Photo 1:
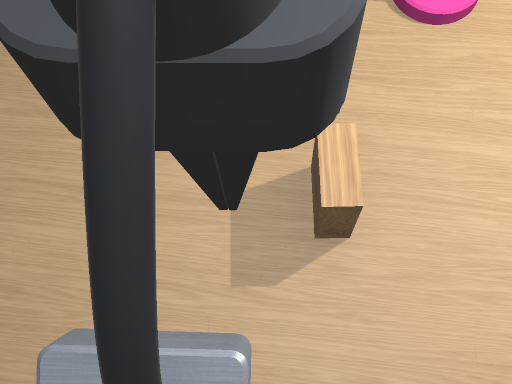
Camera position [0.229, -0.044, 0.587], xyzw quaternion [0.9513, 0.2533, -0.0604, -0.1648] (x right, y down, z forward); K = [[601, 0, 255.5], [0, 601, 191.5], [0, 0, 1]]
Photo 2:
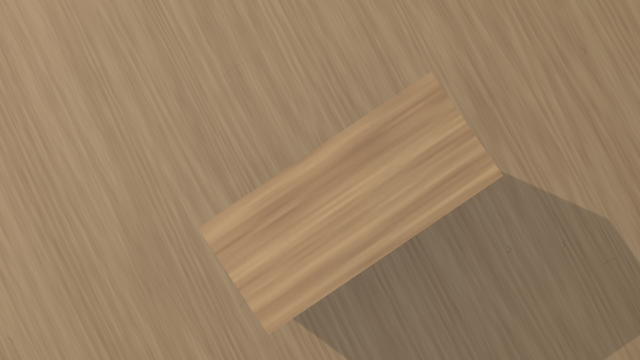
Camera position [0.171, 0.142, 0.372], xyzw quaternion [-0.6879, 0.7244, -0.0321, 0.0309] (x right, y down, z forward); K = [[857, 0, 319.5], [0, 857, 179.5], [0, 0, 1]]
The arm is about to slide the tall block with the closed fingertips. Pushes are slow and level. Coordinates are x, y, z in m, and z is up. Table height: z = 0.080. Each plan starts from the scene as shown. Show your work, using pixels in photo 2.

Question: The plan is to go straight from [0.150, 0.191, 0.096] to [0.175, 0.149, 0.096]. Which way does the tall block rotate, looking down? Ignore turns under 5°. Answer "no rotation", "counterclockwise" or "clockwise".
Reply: Center of mass: [345, 211]
Path: [169, 332] to [298, 245]
The line of the push goes through the center of mass.
That leaves almost no lever to turn it.
Answer: no rotation

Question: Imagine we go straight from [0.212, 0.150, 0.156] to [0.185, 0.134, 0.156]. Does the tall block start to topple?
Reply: Center of mass: [345, 211]
Path: [280, 98] to [348, 199]
The push is 0.076 m up, and the edge of the base is 0.015 m past the center of mass.
Tipping takes table friction over about 0.2, and most tables have more.
Answer: Yes

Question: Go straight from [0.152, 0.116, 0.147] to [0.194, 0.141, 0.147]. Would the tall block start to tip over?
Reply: Center of mass: [345, 211]
Path: [425, 325] to [321, 170]
The push is 0.067 m up, and the edge of the base is 0.015 m past the center of mass.
Tipping takes table friction over about 0.2, and most tables have more.
Answer: Yes.
